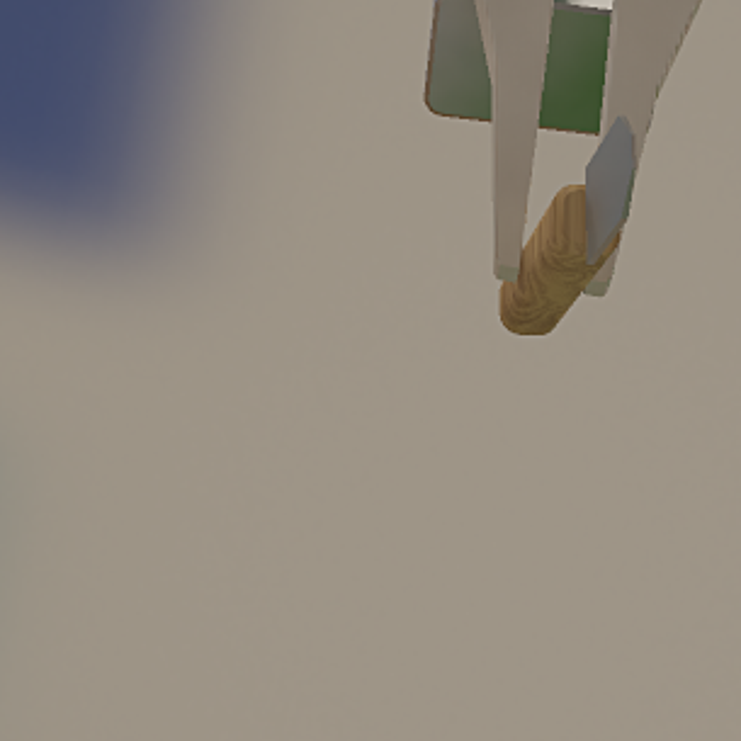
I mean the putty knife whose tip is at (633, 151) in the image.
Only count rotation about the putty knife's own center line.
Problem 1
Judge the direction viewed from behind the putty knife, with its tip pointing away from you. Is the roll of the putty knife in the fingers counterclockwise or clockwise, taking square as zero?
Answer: clockwise
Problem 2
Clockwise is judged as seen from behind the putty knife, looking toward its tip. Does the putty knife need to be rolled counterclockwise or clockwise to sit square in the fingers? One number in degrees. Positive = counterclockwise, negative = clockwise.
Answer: 9
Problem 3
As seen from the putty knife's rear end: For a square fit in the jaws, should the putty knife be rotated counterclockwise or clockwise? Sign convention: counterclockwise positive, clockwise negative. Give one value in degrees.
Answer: 9
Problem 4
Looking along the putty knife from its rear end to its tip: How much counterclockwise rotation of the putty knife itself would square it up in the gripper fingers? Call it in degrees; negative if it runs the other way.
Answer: 9
